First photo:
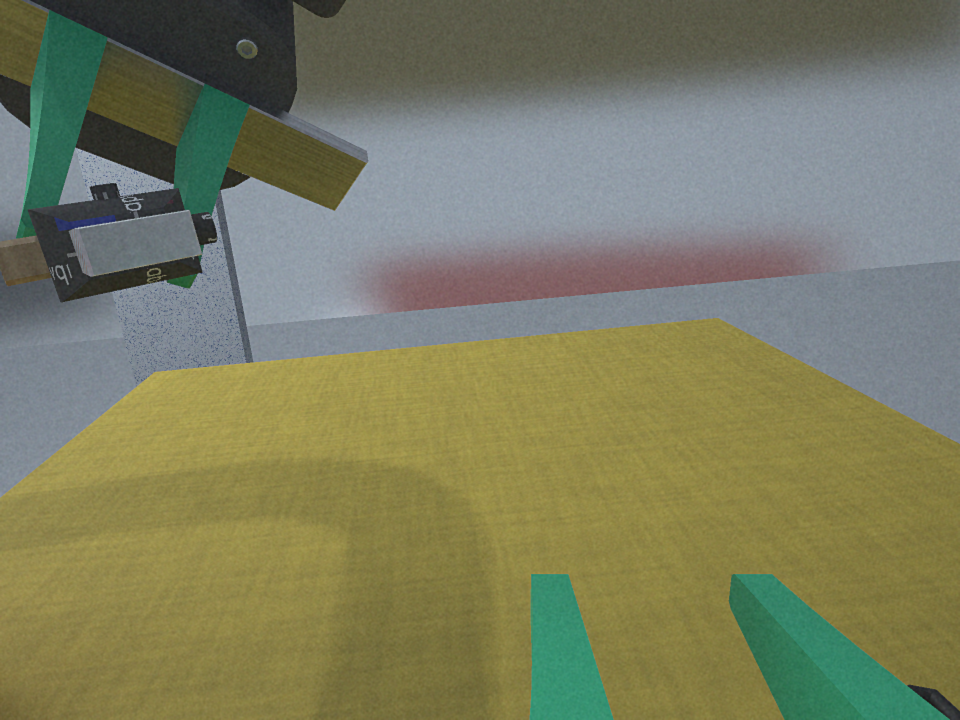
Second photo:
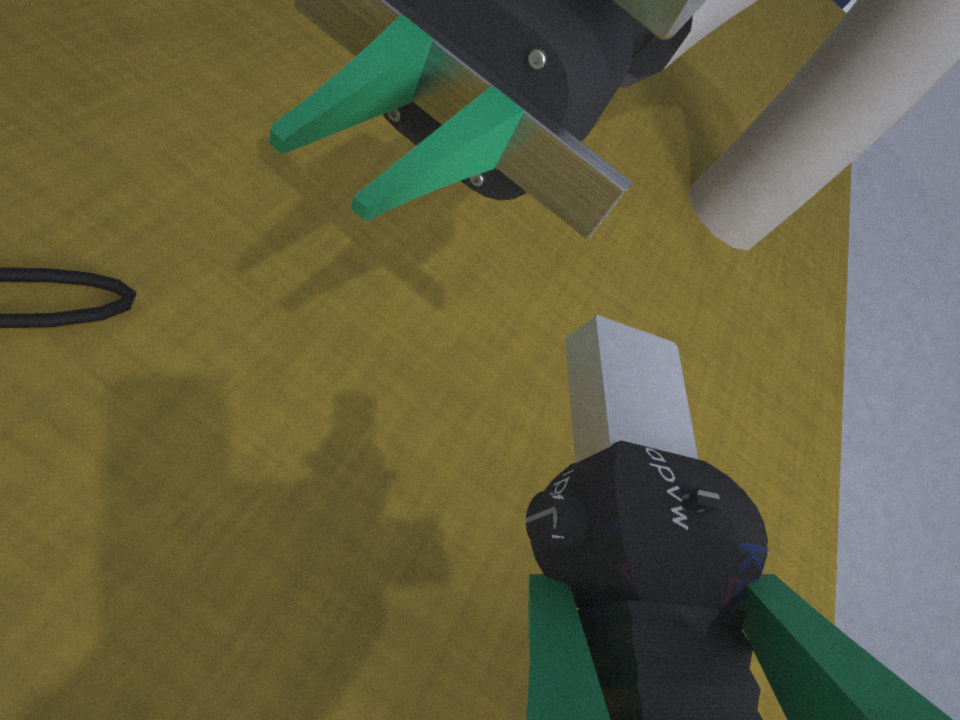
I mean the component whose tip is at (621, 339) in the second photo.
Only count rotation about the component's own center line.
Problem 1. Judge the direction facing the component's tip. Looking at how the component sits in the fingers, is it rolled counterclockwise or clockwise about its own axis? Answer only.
counterclockwise
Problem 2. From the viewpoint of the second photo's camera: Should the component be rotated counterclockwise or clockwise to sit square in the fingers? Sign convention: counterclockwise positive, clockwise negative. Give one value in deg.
31
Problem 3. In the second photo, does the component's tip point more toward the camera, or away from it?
away
